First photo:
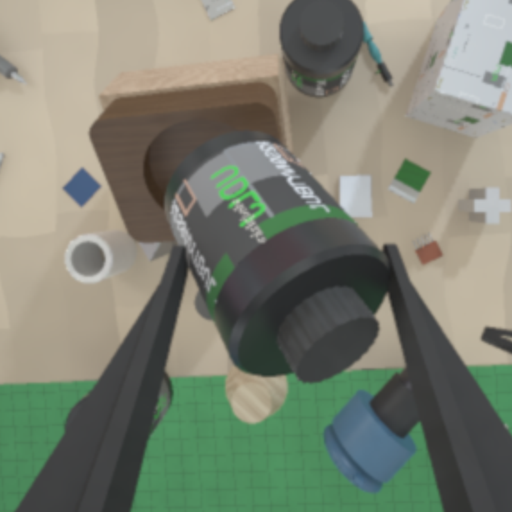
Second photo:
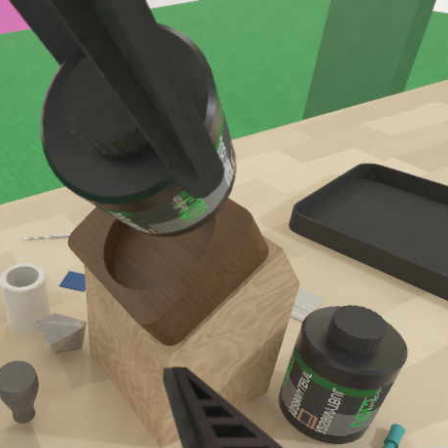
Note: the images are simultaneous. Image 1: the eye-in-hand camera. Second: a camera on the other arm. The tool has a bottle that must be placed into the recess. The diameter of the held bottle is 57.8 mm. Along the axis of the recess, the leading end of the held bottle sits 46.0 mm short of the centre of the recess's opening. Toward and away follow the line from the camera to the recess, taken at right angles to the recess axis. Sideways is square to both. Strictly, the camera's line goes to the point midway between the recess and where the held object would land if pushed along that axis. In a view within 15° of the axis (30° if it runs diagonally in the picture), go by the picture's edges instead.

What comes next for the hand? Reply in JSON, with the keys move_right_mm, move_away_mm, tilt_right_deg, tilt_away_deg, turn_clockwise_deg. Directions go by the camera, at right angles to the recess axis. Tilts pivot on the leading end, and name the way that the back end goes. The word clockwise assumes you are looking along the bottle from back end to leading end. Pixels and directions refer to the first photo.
{"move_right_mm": -12.7, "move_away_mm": 26.1, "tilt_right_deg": -27, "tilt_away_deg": 2, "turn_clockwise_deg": 0}
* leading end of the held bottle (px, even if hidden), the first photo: [231, 190]
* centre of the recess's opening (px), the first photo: [206, 178]
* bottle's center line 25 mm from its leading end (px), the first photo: [256, 227]
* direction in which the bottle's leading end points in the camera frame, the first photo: [-0.46, -0.59, 0.67]
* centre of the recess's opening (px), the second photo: [155, 235]
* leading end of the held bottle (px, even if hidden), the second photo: [169, 173]
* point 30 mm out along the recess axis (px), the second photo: [130, 204]
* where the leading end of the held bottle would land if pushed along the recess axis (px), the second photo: [206, 228]
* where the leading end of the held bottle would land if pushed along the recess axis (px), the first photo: [240, 141]
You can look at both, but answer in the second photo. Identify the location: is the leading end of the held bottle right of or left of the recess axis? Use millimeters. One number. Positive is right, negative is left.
23.2
